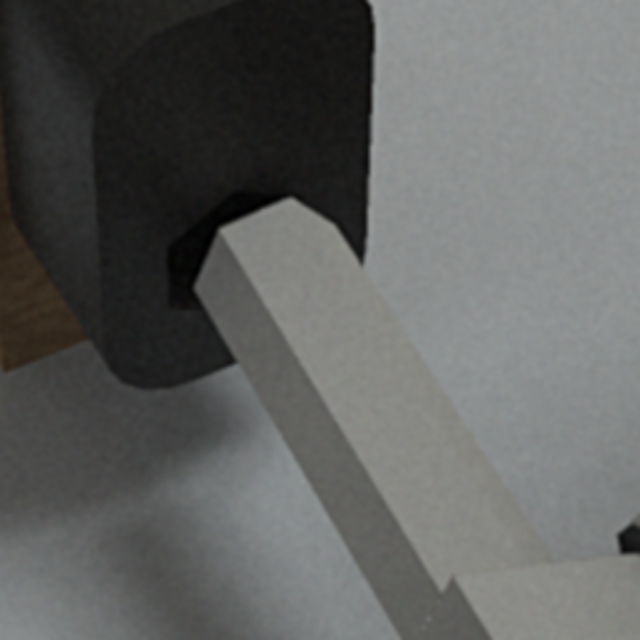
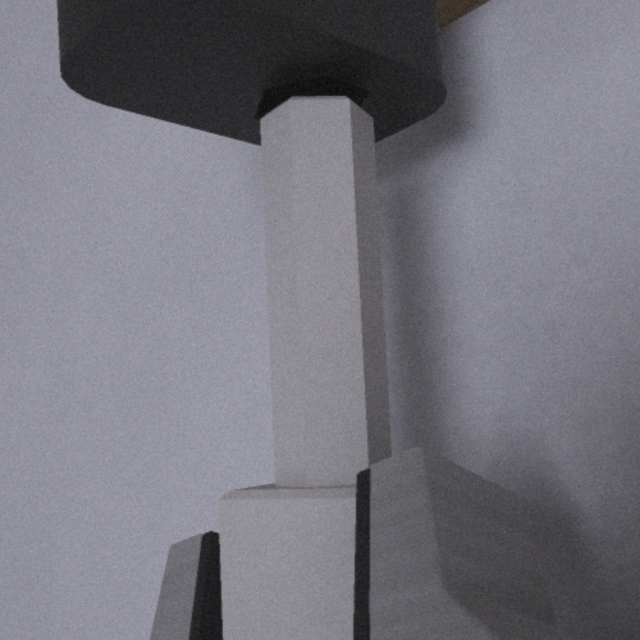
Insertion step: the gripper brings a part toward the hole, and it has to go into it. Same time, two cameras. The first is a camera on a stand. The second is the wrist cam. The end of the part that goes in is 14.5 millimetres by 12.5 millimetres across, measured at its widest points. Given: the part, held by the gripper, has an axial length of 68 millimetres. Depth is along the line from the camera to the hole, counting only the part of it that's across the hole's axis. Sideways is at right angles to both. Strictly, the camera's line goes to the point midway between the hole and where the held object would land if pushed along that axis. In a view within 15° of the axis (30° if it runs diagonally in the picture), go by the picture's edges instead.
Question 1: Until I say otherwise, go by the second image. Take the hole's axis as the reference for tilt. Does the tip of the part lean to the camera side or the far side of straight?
It leans to the camera side, by 3.1°.

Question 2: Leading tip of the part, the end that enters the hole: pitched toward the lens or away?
Toward the lens

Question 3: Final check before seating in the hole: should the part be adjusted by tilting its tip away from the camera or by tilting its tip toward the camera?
It should be adjusted by tilting its tip 3.1° away from the camera.

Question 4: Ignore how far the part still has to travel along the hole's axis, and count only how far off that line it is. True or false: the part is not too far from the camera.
True

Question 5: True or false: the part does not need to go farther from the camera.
False

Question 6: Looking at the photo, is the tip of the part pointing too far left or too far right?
It's pointing too far right.

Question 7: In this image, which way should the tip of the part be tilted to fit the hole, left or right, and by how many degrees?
Left, 2.6 degrees

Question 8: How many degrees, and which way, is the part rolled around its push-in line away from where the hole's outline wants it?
21.1° clockwise.

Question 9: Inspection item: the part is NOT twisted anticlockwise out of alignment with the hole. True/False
True
